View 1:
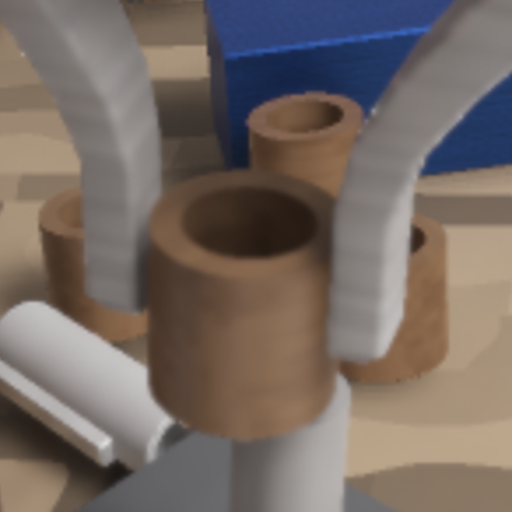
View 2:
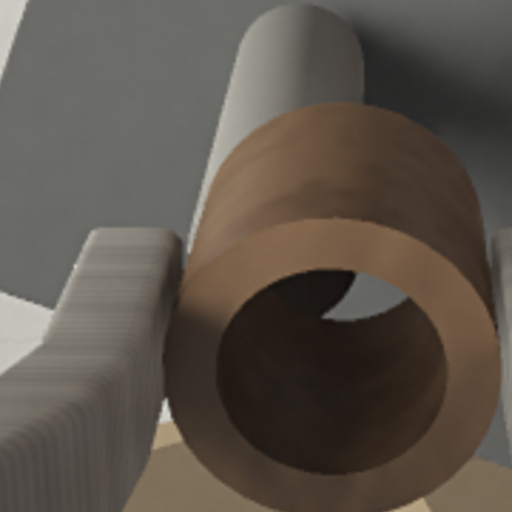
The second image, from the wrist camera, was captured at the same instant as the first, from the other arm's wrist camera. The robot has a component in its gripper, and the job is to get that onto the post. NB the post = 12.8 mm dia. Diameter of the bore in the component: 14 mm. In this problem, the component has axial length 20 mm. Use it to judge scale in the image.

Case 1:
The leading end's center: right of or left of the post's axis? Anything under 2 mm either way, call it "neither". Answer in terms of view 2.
right

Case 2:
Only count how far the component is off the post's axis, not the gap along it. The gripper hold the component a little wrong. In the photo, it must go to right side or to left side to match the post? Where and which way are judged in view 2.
Left side

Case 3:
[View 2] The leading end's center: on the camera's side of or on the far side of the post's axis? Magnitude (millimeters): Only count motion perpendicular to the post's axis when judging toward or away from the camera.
camera's side, 3 mm

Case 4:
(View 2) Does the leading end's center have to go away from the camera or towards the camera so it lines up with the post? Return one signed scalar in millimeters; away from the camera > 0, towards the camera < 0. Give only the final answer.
3
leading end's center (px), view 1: (241, 382)
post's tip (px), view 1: (291, 391)
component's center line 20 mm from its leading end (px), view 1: (249, 224)
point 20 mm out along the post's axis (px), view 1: (300, 233)
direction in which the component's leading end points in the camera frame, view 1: [0.01, 0.76, 0.65]
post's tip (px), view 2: (274, 251)
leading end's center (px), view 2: (342, 233)
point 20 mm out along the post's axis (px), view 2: (254, 392)
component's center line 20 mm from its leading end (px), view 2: (331, 372)
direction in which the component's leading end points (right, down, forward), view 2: [0.01, -0.31, 0.95]
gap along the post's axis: 1 mm
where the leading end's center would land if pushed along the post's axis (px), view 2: (342, 226)
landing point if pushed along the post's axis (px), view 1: (241, 392)

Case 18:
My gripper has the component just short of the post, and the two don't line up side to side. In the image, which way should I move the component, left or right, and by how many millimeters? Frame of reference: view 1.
Right, 5 mm

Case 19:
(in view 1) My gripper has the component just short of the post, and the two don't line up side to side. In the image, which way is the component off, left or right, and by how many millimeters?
Left, 5 mm
